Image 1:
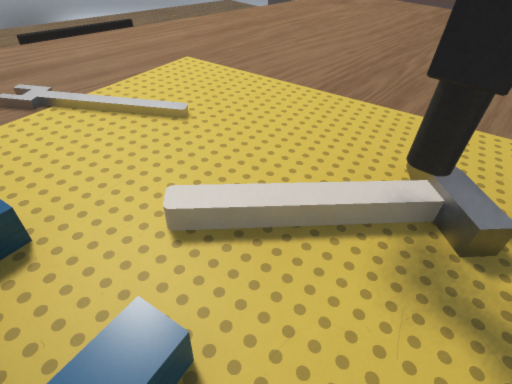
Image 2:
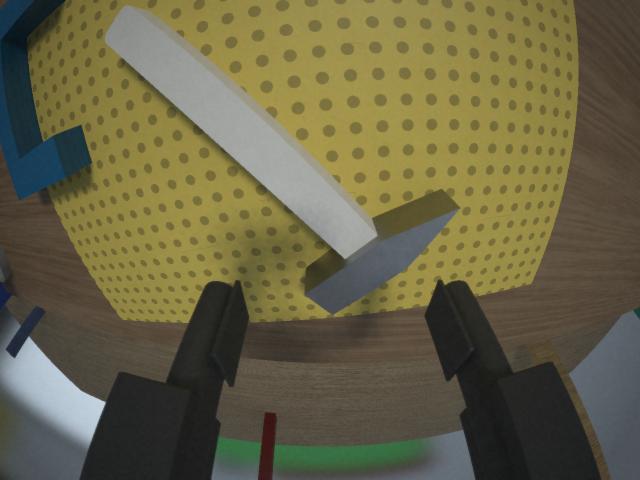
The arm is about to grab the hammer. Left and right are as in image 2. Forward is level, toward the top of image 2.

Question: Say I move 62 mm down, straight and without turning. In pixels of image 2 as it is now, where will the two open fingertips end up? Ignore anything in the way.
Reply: (269, 219) and (395, 220)

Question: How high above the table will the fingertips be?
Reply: 3 mm

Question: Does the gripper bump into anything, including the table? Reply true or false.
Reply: true
